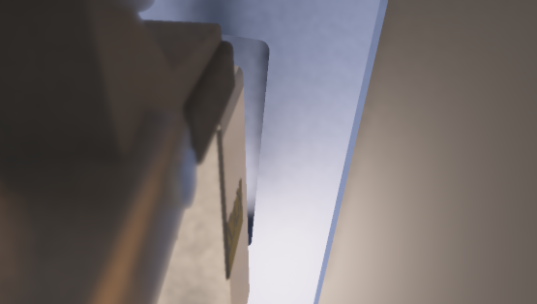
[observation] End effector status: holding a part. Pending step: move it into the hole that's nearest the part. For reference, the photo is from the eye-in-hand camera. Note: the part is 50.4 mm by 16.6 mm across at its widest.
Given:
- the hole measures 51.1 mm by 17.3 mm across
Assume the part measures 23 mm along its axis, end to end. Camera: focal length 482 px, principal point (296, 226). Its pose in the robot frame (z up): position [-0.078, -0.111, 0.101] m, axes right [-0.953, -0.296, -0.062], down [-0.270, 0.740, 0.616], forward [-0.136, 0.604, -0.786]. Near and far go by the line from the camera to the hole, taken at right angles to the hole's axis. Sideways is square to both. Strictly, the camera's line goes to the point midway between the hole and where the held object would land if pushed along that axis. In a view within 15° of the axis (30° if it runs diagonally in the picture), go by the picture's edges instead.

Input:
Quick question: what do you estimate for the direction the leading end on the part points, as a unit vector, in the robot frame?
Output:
[0.00, 0.07, -1.00]
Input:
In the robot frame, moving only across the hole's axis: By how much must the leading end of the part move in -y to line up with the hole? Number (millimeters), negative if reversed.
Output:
0.0
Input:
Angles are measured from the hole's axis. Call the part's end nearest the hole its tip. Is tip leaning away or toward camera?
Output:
away
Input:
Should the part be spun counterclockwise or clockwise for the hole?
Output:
Clockwise
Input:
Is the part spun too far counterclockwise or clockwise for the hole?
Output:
Counterclockwise
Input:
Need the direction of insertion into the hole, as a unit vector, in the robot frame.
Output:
[0.00, 0.00, -1.00]
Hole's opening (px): (220, 154)
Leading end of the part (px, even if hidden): (204, 195)
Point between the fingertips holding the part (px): (194, 231)
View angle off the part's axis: 33 degrees
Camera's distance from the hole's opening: 10.7 cm
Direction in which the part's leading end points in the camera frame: [0.04, -0.57, 0.82]
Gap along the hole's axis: 15.7 mm
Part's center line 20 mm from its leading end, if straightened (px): (177, 266)
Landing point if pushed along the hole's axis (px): (219, 154)
